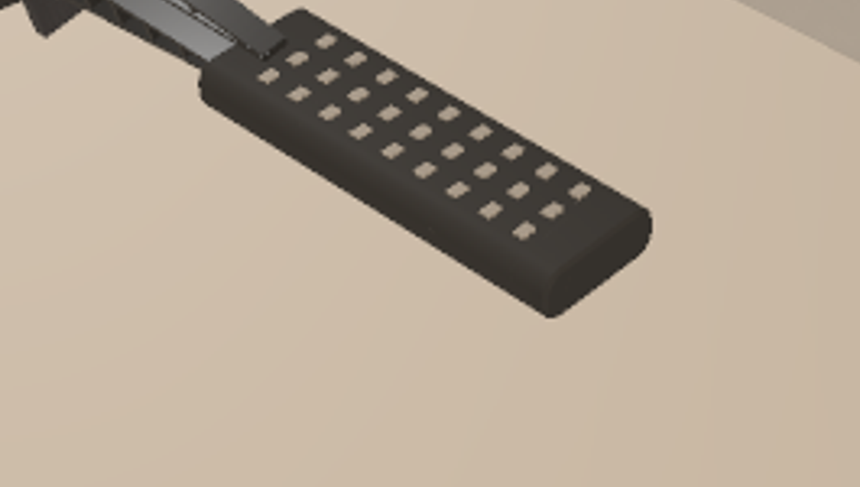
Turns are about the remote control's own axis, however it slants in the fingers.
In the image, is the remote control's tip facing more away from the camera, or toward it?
toward

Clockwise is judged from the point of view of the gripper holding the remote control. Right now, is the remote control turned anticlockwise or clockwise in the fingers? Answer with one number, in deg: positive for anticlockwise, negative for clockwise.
11.9

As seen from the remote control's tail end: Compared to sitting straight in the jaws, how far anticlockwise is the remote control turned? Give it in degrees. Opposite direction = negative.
11.9

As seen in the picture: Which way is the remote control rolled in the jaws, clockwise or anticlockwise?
clockwise
